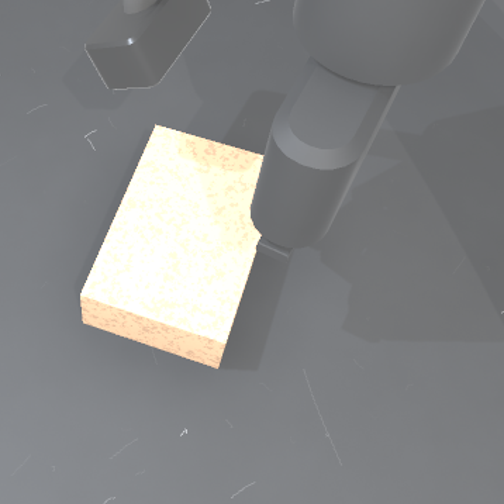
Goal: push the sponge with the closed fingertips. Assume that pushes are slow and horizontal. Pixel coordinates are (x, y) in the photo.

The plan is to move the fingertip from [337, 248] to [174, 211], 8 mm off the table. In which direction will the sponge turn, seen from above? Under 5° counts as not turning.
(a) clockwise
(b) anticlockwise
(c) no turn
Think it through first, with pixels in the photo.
In the photo, it goes mostly left.
The center of mass is at [185, 241]. Projected to the push's height, it's at [184, 247].
The push's line passes above the center of mass.
Pushing left, above the center of mass, turns it counterclockwise.
Answer: b
